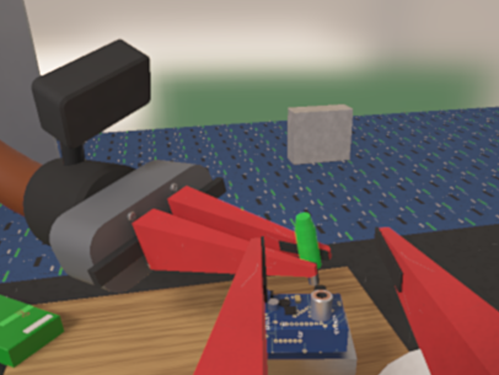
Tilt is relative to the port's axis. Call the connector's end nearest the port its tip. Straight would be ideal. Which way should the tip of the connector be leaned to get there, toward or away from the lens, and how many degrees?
Toward the lens, 7°
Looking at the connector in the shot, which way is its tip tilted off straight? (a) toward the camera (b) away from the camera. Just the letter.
b
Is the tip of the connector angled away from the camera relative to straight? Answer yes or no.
yes
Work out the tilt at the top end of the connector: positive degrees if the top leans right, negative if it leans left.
-9°
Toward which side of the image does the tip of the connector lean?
Right
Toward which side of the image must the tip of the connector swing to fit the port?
Left
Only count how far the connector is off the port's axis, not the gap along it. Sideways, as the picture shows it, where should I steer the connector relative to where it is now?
Further right
